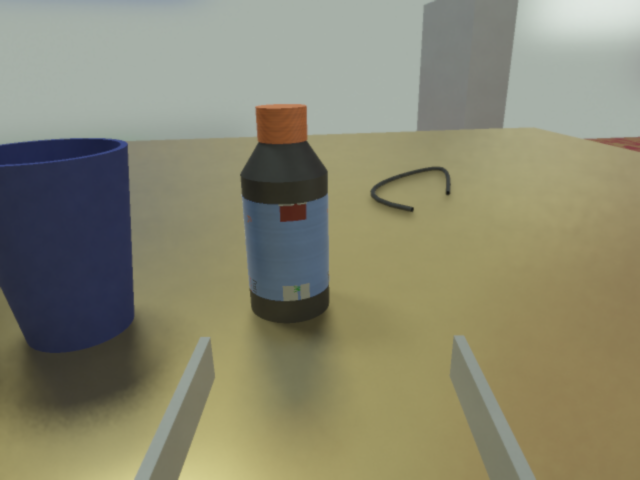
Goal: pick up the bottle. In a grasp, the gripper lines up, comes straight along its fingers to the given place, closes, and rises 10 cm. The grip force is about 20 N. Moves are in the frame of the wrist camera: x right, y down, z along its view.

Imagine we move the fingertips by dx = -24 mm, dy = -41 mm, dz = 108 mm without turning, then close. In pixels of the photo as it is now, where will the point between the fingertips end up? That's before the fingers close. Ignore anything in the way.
[284, 235]

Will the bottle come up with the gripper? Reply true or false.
false

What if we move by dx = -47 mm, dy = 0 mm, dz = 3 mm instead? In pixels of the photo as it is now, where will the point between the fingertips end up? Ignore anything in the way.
[192, 353]

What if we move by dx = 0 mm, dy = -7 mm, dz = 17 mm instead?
[330, 323]

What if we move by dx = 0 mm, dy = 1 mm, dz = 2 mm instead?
[331, 357]

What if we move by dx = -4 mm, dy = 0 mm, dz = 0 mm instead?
[320, 355]

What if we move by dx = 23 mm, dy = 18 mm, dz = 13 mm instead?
[395, 397]

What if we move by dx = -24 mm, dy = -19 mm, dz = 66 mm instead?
[278, 280]

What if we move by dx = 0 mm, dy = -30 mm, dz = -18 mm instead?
[333, 269]
